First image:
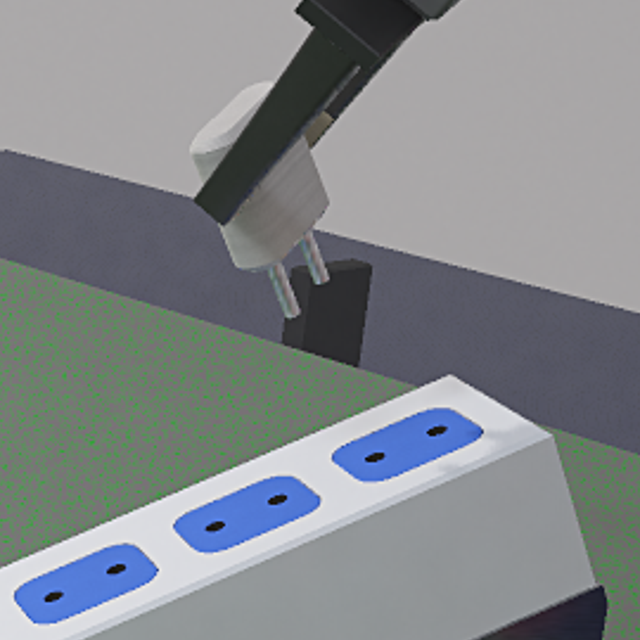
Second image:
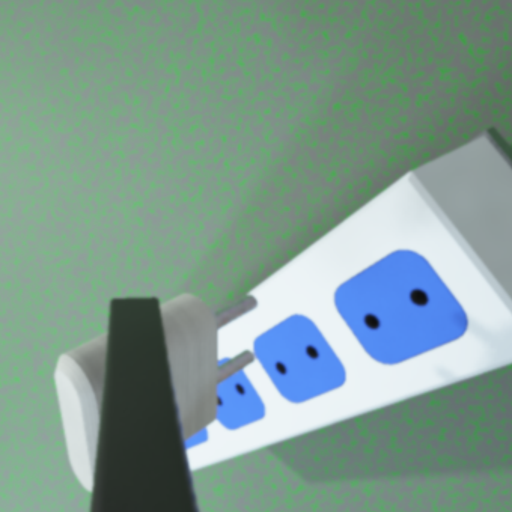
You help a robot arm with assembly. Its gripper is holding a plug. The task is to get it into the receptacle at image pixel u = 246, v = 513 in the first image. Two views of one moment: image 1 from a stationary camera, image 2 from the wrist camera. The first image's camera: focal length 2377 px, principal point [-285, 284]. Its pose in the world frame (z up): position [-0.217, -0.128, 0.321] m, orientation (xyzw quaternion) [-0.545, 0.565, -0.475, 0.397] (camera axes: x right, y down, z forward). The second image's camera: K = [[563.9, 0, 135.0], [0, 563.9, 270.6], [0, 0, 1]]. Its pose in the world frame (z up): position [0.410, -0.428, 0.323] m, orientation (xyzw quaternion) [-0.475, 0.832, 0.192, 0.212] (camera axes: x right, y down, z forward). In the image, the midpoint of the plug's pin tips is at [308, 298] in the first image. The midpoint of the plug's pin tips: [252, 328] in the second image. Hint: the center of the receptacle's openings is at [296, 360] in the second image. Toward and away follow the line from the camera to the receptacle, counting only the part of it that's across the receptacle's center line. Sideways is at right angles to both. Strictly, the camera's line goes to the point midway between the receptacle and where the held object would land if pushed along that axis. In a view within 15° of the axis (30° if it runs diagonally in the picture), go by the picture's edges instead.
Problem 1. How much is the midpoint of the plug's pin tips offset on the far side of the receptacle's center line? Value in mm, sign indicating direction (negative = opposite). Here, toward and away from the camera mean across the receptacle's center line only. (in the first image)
28
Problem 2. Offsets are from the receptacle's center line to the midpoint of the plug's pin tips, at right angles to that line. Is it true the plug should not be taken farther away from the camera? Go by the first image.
Yes
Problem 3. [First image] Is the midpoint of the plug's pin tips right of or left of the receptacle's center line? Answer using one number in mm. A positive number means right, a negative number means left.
34
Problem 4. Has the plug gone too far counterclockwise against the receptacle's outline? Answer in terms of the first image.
Yes
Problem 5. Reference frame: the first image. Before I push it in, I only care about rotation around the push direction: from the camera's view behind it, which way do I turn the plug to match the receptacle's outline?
Clockwise
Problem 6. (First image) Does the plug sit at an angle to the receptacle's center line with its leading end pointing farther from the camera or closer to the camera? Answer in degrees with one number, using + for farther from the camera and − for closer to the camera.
0.6
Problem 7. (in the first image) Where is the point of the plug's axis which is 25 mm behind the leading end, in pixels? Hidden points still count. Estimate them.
[277, 219]
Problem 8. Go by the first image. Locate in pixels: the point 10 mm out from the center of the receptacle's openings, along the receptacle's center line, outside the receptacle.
[235, 481]
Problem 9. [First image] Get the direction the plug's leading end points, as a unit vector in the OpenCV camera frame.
[0.41, 0.87, 0.28]
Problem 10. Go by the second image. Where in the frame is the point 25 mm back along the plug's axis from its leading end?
[185, 368]
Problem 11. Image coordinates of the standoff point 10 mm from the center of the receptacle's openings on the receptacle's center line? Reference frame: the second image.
[279, 372]
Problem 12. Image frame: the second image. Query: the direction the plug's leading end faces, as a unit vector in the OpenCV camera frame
[0.79, -0.36, 0.50]
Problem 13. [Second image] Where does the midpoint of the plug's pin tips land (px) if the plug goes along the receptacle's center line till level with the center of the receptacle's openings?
[341, 275]
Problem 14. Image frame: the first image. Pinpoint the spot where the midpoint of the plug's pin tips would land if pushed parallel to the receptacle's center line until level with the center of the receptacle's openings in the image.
[351, 437]
